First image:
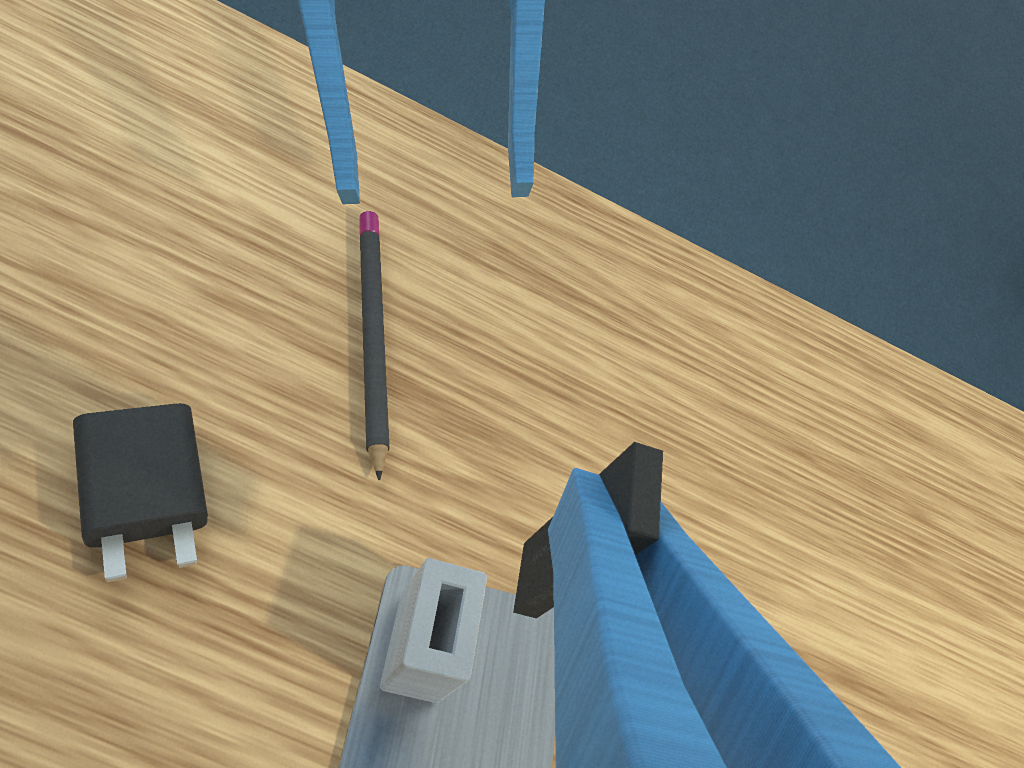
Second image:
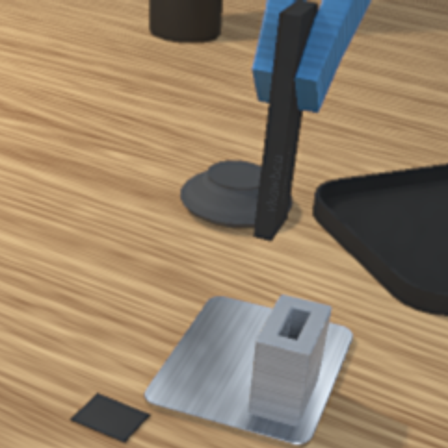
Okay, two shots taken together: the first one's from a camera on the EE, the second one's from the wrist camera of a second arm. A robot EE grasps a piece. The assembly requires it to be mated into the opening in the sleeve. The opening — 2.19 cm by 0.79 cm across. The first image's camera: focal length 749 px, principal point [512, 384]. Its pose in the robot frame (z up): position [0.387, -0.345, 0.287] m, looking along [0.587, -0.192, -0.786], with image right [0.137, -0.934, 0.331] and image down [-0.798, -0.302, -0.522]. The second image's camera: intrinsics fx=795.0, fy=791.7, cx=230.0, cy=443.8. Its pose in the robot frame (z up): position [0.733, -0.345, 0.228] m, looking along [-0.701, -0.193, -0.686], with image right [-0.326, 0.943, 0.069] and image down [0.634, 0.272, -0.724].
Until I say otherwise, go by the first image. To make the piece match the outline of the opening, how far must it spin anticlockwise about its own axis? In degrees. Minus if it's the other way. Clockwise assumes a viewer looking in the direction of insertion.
0.0
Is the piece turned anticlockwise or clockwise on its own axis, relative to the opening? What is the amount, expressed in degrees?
0.0°
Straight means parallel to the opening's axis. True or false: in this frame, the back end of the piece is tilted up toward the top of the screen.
False
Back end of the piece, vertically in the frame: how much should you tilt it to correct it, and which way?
2.9°, up
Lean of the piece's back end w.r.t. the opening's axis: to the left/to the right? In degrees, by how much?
0.6° left
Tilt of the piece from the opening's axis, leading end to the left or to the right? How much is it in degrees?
0.6° right
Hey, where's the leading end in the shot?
[529, 580]
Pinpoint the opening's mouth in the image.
[447, 617]
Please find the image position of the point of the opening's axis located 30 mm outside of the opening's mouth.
[473, 589]
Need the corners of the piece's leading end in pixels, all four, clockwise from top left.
[523, 543], [545, 549], [535, 618], [512, 612]
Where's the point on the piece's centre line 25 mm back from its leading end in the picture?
[561, 555]
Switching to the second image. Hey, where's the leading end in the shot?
[270, 228]
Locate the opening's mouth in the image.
[295, 322]
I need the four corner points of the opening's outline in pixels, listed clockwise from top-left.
[293, 306], [311, 310], [297, 339], [278, 334]
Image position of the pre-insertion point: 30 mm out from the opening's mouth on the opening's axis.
[305, 257]
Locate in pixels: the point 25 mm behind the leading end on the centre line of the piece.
[279, 162]
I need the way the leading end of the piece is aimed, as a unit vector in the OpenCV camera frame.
[-0.09, 0.76, 0.65]
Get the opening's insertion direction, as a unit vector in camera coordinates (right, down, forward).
[-0.07, 0.72, 0.69]
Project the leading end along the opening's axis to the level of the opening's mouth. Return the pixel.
[260, 318]
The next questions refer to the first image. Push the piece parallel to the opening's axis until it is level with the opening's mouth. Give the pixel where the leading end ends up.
[488, 617]
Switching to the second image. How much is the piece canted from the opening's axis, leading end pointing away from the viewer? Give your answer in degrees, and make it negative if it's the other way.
-2.9
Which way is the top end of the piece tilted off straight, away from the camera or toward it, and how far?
Away from the camera, 2.9 degrees
